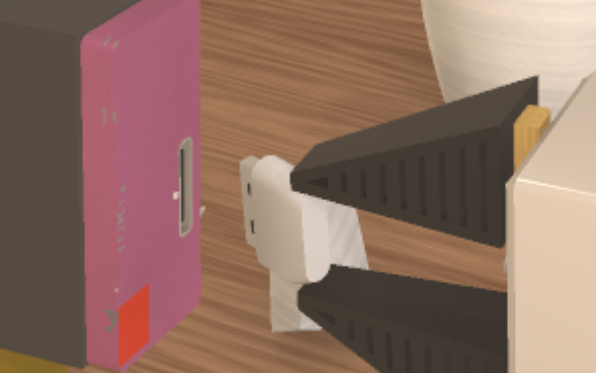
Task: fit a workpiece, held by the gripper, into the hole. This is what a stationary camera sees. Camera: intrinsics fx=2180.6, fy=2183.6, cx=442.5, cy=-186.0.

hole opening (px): (185, 187)
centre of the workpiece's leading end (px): (249, 199)
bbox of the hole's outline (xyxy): [180, 138, 190, 235]
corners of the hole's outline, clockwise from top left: (180, 145), (190, 138), (190, 227), (180, 235)
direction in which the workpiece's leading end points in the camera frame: [-0.68, -0.24, 0.69]
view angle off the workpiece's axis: 46 deg
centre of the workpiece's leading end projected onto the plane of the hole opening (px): (192, 187)
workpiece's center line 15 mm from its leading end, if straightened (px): (304, 211)

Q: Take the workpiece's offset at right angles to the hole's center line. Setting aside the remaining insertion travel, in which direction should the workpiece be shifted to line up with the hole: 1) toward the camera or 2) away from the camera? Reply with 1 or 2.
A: 1

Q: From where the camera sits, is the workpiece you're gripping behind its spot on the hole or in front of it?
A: Behind

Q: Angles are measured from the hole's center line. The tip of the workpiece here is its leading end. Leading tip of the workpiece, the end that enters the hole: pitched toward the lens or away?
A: Away

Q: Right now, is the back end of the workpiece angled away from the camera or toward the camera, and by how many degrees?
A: Toward the camera, 21 degrees

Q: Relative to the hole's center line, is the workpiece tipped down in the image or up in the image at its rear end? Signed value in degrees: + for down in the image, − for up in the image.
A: 12

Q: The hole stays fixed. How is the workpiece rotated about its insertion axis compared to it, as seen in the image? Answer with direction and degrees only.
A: counterclockwise 7 degrees

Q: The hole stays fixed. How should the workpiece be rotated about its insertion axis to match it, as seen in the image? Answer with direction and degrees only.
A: clockwise 7 degrees
